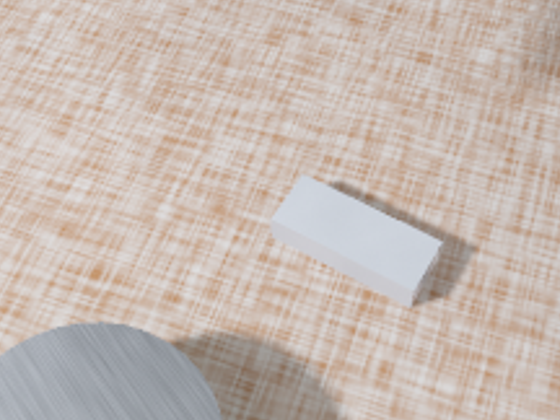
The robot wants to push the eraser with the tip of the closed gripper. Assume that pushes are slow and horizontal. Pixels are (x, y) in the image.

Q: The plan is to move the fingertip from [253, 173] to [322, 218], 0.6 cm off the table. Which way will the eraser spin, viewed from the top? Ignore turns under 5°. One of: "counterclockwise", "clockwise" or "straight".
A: straight

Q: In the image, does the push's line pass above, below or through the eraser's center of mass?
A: Through it

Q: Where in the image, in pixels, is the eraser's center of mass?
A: [355, 239]

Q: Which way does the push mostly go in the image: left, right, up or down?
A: right
